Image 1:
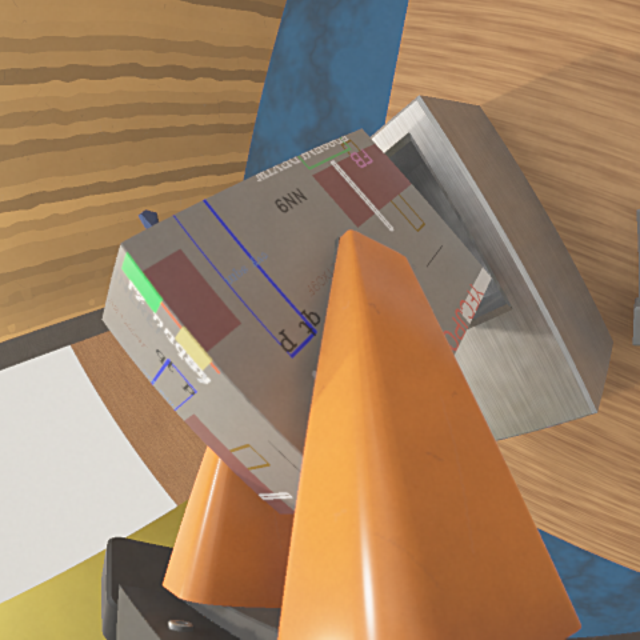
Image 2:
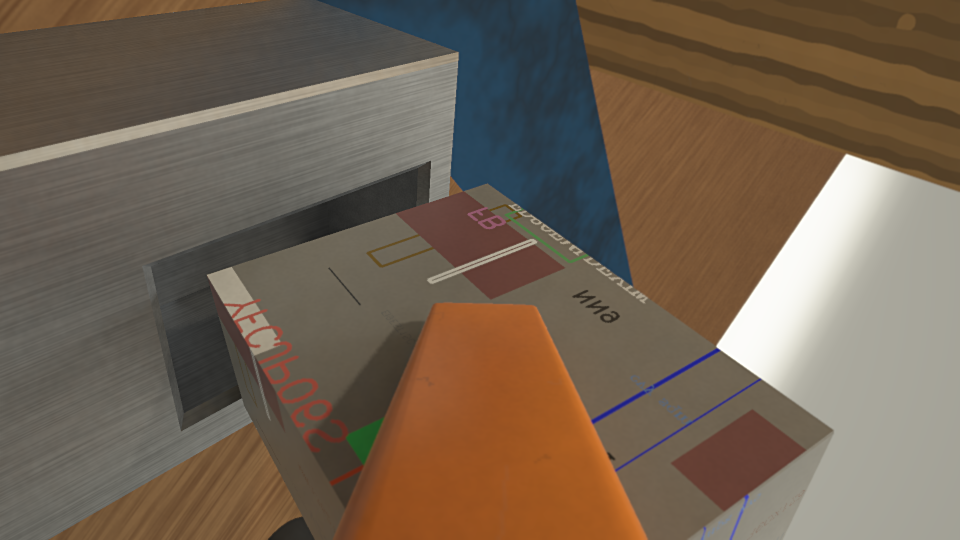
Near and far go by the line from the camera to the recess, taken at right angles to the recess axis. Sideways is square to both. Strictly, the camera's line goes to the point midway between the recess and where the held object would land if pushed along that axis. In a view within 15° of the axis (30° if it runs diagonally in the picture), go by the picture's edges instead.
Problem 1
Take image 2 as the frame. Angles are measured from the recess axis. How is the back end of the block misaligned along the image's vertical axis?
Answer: Tilted down
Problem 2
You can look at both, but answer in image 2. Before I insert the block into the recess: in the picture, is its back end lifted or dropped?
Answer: Dropped
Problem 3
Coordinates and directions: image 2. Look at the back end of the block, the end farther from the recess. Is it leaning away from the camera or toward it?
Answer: Toward it
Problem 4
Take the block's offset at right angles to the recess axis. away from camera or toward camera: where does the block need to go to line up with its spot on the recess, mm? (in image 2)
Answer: toward camera, 4.8 mm
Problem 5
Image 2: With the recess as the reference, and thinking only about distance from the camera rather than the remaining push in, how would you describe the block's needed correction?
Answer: Closer to the camera
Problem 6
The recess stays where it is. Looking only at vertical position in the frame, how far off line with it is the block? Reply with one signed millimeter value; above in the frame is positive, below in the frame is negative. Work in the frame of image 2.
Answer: +5.5 mm
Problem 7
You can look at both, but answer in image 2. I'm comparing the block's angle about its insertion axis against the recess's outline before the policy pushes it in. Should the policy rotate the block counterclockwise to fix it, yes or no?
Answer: No.
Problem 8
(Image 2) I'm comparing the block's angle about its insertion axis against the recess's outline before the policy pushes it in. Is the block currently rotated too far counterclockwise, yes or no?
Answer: Yes.
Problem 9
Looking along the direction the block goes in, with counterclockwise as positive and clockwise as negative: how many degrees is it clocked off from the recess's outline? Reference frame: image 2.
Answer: 5°
